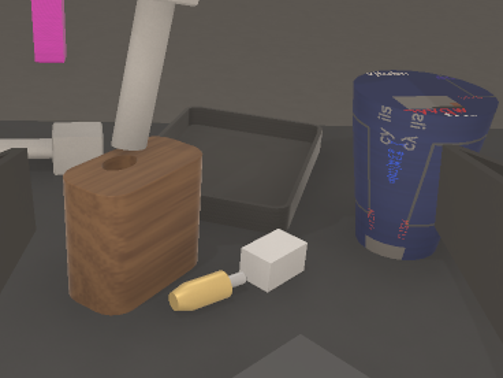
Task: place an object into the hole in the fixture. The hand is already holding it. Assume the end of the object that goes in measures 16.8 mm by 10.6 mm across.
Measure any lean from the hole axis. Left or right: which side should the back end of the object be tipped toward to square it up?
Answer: Left
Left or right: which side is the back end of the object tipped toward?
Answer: Right
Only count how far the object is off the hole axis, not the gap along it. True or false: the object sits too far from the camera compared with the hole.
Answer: True
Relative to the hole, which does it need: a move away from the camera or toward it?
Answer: toward
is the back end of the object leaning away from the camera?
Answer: yes
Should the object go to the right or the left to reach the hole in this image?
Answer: The left
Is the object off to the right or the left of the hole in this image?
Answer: The right
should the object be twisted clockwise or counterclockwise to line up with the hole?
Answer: counterclockwise
